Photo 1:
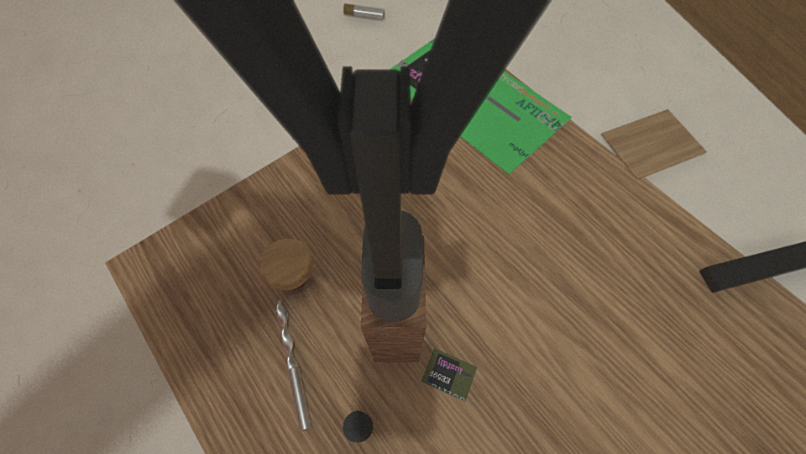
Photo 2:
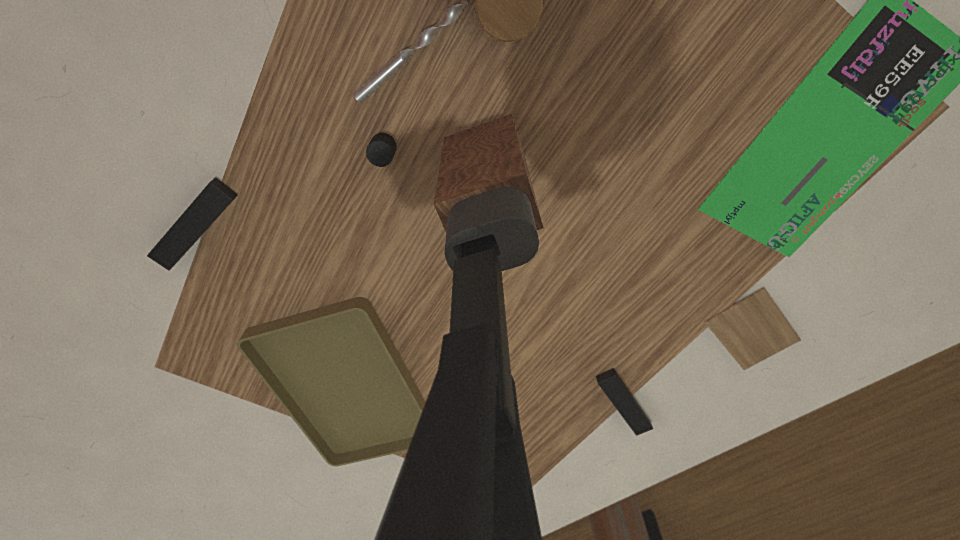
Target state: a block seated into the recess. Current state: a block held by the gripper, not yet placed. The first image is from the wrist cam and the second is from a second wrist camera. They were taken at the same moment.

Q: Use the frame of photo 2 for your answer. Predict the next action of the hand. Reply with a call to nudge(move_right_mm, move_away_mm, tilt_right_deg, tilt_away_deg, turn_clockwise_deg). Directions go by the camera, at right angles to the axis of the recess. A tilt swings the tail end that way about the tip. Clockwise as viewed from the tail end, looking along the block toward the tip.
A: nudge(-0.2, -0.3, 0, 0, 0)
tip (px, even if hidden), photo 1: (388, 257)
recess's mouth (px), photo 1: (388, 266)
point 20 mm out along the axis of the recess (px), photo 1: (386, 247)
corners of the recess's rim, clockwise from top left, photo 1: (375, 245), (401, 245), (401, 289), (374, 289)
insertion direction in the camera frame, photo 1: [0.00, 0.45, 0.89]
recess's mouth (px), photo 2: (476, 250)
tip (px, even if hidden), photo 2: (477, 262)
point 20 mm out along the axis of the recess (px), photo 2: (477, 275)
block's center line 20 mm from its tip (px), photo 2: (478, 289)
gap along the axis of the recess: 10.0 mm
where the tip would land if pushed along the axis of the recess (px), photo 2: (477, 251)
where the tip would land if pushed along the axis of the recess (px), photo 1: (389, 266)
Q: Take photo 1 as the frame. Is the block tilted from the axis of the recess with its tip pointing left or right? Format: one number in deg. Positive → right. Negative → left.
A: 0
